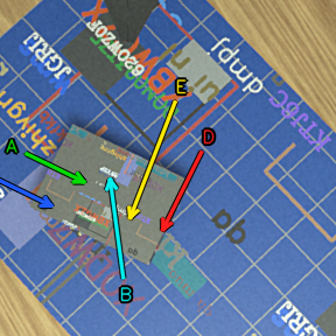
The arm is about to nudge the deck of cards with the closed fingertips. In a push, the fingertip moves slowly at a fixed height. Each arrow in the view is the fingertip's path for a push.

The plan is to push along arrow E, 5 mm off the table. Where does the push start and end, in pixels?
From (175, 101) to (130, 217)

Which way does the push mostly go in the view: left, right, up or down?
down

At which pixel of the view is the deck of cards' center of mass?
(111, 195)

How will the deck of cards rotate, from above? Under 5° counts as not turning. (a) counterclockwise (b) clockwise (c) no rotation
b
